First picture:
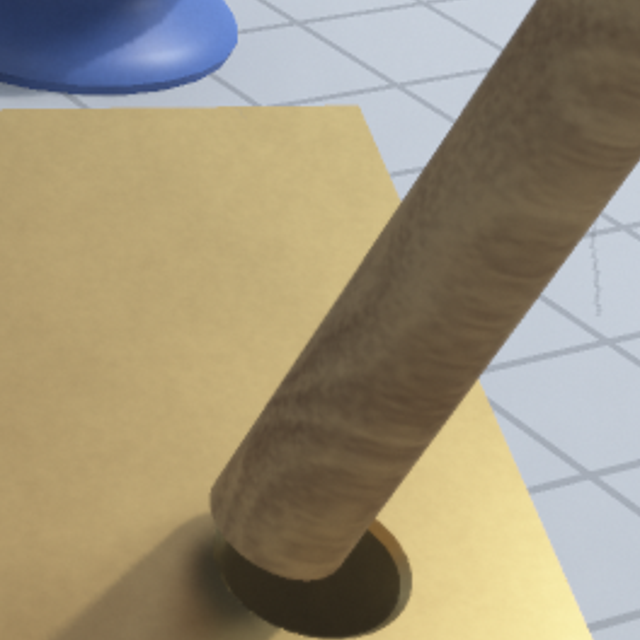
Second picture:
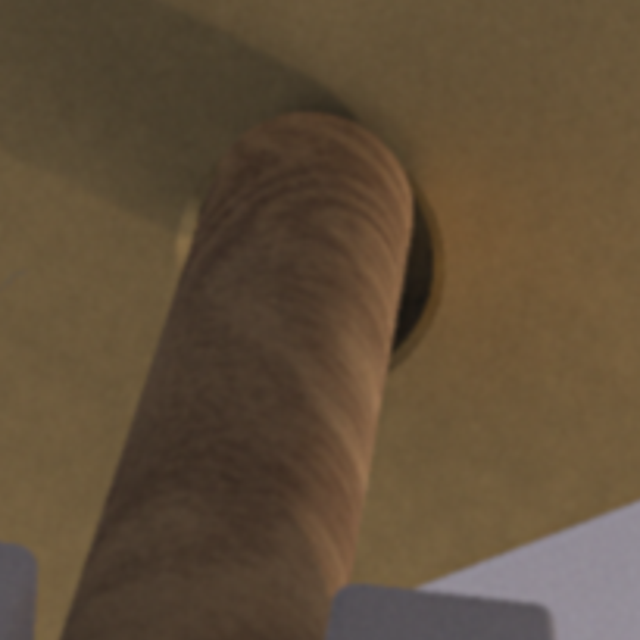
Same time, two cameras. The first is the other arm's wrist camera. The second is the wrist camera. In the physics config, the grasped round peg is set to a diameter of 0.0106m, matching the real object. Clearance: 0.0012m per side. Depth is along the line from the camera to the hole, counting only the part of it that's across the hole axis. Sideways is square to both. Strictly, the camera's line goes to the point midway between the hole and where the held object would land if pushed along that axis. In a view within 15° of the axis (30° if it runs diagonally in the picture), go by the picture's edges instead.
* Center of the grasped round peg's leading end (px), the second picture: [311, 208]
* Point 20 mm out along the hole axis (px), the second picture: [238, 330]
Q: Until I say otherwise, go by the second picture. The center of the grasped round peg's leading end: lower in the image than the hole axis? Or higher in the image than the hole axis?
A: Higher
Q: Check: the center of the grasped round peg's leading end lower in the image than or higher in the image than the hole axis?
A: Higher
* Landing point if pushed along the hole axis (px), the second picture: [319, 202]
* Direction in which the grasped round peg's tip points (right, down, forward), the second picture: [0.00, -0.42, 0.91]
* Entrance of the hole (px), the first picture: [312, 563]
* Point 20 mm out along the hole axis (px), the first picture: [391, 359]
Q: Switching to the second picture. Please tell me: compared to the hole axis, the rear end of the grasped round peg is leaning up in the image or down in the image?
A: Down
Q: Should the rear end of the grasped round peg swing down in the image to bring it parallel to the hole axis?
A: No
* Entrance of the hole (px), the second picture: [310, 262]
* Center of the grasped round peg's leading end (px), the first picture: [277, 523]
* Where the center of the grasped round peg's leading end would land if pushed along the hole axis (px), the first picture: [269, 546]
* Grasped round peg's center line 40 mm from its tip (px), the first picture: [583, 87]
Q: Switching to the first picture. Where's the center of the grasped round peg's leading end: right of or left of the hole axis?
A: Left
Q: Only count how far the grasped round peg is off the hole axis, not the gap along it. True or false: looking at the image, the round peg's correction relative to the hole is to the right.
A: True
